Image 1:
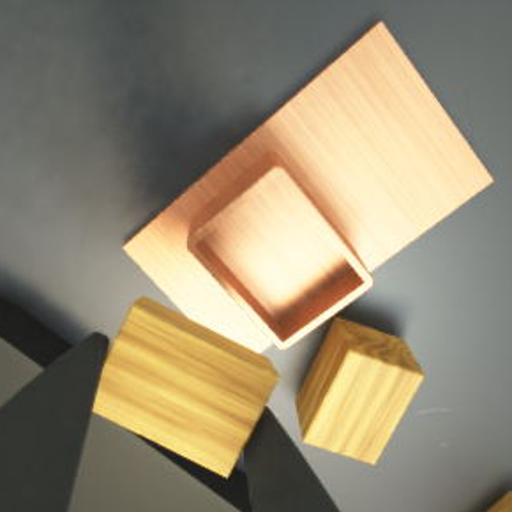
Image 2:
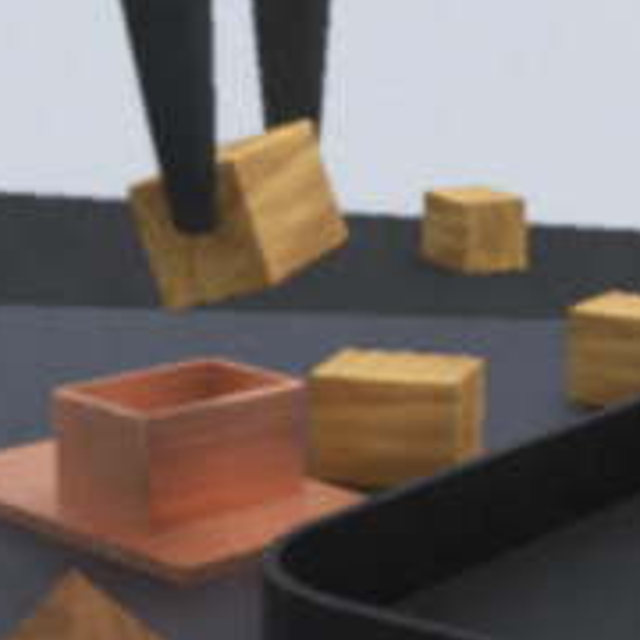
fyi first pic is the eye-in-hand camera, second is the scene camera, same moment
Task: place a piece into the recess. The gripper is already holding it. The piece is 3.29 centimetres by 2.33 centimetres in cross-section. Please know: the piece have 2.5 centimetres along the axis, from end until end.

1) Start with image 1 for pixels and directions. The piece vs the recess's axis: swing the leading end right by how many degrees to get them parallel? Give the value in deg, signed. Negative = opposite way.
2.6
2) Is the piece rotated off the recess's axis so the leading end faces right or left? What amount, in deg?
2.6 degrees left
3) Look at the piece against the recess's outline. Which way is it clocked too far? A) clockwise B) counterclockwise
B
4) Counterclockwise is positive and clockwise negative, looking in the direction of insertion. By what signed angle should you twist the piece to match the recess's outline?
-22.5°
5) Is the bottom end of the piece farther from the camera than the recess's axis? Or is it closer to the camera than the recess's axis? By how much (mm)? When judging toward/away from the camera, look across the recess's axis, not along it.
15.6 mm farther
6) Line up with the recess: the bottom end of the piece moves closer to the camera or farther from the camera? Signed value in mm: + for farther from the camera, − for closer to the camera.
-15.6
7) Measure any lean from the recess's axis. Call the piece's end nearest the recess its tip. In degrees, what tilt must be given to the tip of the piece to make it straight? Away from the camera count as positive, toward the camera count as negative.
-17.6°
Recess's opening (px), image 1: (280, 264)
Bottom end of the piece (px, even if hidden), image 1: (183, 370)
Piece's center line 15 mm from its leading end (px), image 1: (181, 382)
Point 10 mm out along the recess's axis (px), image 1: (283, 276)
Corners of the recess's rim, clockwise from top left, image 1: (194, 245), (277, 175), (365, 282), (282, 343)
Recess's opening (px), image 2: (180, 385)
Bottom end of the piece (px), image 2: (261, 274)
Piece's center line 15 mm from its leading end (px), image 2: (236, 200)
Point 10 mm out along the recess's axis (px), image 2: (179, 337)
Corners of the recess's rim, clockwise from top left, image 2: (63, 389), (209, 360), (293, 381), (147, 414)
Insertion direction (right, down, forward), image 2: [-0.02, 0.98, 0.17]
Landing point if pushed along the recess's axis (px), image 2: (263, 413)
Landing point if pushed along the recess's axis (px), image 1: (188, 323)
